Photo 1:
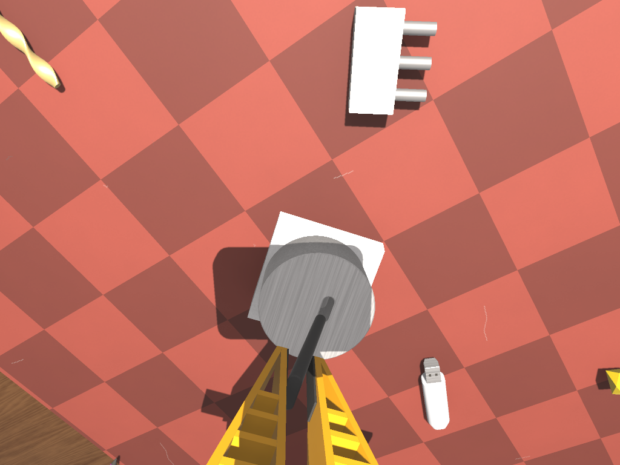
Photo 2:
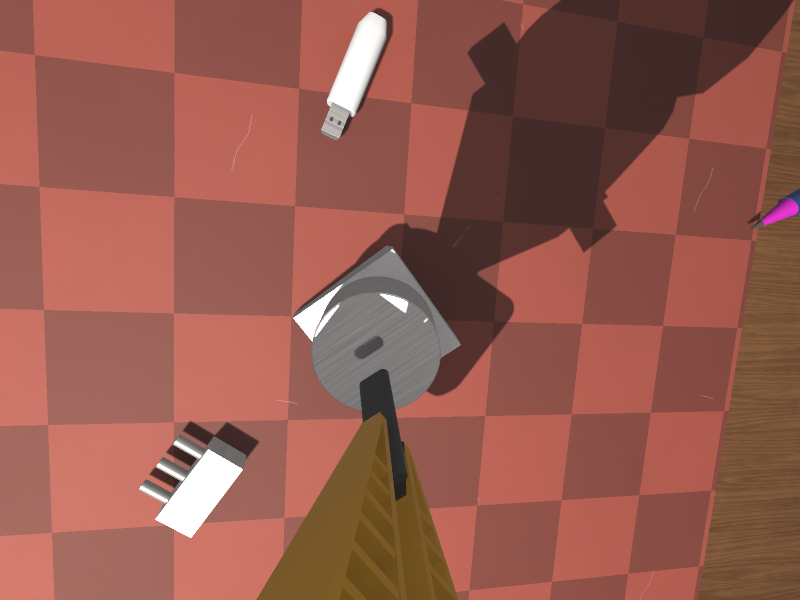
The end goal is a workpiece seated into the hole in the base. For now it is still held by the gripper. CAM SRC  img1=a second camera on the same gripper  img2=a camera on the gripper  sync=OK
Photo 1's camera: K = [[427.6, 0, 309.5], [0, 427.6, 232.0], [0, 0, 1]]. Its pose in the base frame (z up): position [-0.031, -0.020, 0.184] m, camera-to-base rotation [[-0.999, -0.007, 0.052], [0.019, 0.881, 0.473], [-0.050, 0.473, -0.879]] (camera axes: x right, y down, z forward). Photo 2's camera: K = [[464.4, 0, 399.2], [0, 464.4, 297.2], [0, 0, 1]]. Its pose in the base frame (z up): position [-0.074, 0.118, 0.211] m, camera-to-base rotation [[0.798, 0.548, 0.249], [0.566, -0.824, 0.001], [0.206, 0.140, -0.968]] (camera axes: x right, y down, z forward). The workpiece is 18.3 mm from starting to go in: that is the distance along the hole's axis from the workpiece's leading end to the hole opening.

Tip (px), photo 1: (317, 327)
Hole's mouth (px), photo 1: (325, 310)
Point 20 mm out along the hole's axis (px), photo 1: (328, 333)
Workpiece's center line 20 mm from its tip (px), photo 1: (307, 351)
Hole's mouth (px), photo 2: (368, 348)
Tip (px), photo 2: (373, 378)
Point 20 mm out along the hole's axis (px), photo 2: (366, 370)
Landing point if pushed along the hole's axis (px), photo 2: (375, 357)
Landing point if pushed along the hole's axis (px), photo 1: (315, 306)
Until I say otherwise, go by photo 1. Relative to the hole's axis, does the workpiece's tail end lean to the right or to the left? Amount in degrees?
11 degrees left
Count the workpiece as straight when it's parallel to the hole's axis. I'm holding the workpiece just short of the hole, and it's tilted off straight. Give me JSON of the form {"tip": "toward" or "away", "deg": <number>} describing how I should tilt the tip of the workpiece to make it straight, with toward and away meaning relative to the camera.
{"tip": "toward", "deg": 6}
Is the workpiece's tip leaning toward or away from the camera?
It's leaning away from the camera.
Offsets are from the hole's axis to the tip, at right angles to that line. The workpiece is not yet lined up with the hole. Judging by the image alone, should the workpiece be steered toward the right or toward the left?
Toward the right
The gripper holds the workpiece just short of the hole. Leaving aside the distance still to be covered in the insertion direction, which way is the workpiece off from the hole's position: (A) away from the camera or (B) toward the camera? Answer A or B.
B
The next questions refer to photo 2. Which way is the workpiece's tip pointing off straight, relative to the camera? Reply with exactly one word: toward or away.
toward
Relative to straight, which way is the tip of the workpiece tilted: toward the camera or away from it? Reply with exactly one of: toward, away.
toward
